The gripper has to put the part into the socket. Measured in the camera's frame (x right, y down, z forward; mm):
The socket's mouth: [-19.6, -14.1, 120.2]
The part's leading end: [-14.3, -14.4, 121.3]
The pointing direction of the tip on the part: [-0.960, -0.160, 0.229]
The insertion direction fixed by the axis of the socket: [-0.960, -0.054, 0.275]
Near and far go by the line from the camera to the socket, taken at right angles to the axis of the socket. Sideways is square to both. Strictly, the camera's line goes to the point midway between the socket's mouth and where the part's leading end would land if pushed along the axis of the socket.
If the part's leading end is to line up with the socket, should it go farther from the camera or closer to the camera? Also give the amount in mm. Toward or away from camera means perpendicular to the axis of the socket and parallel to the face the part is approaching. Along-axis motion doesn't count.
Closer, 3 mm
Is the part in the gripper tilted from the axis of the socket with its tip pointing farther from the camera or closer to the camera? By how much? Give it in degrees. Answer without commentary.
Closer, 2 degrees
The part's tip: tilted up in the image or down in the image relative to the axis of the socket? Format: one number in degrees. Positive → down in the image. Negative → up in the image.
-6
